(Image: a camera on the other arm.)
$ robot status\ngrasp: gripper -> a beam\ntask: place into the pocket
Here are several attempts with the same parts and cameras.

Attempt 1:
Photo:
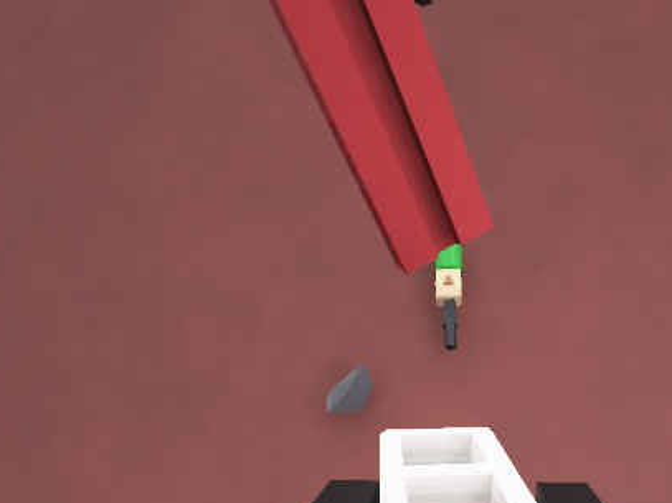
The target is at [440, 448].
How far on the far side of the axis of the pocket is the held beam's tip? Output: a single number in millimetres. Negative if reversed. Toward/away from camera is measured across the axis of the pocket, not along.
4.6
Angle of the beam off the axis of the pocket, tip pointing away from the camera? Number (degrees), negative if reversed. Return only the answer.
8

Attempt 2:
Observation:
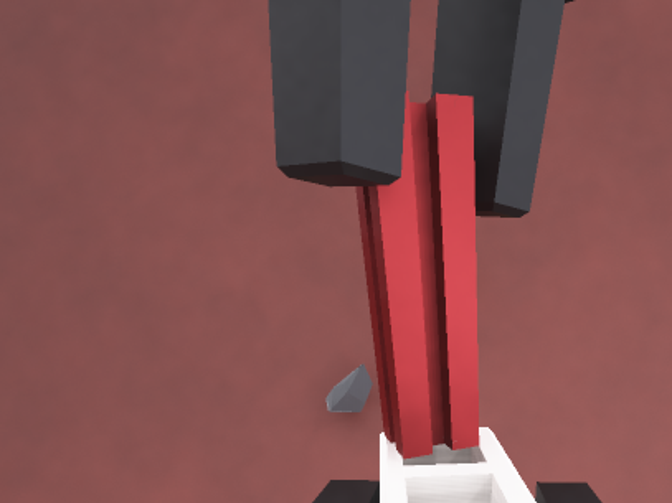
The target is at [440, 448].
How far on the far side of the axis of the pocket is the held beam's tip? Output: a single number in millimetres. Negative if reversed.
2.5
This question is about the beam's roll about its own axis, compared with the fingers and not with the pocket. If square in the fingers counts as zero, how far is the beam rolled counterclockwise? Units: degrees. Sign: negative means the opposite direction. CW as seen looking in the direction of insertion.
-22
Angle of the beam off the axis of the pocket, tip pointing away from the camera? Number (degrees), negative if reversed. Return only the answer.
-2

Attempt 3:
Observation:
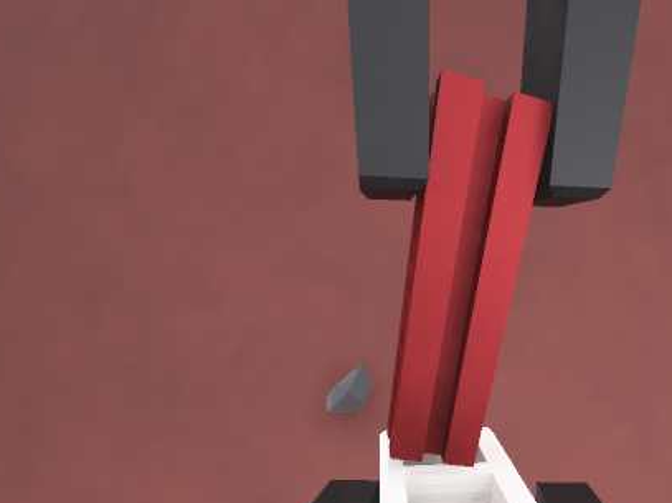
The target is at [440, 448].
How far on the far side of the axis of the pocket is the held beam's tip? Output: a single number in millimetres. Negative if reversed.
-3.7
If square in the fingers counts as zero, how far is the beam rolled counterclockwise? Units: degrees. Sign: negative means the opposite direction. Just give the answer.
0
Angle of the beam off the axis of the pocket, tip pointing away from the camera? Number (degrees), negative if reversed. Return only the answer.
-1

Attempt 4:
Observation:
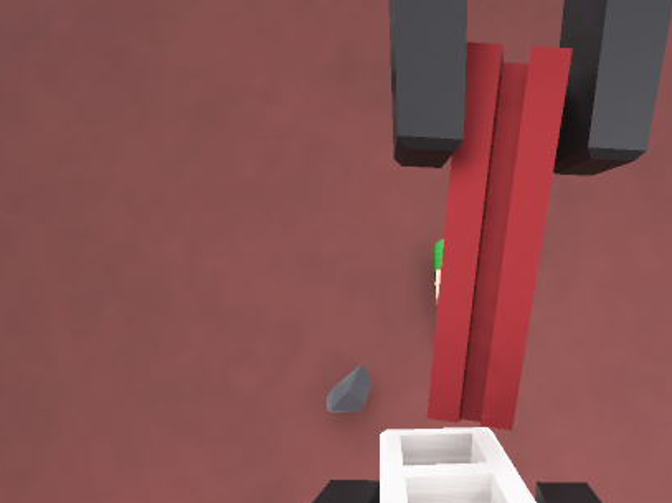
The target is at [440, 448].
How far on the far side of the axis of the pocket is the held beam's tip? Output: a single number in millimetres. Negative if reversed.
-1.5
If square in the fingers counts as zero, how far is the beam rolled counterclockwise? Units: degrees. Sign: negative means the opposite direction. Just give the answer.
-16
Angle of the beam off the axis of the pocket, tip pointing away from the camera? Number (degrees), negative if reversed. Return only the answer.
-9

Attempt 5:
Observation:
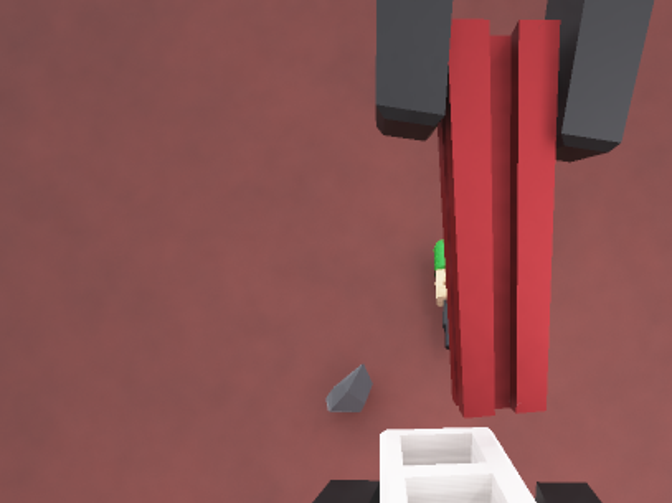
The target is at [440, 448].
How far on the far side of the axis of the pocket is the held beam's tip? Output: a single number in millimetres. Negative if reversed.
3.1
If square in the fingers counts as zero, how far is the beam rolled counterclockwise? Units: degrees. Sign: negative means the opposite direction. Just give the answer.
0
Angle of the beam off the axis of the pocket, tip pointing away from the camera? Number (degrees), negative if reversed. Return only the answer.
-3

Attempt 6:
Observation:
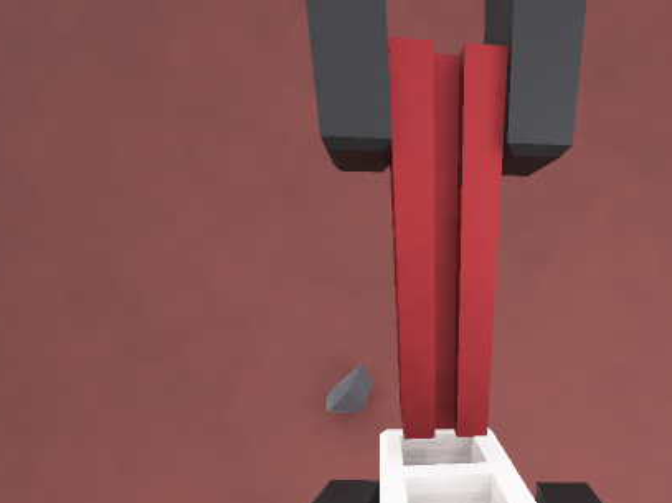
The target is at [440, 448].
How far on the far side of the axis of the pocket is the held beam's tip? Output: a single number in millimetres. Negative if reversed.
0.0
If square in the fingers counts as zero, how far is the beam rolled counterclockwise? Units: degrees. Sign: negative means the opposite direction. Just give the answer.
0
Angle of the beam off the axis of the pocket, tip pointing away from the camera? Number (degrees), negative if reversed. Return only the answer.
0
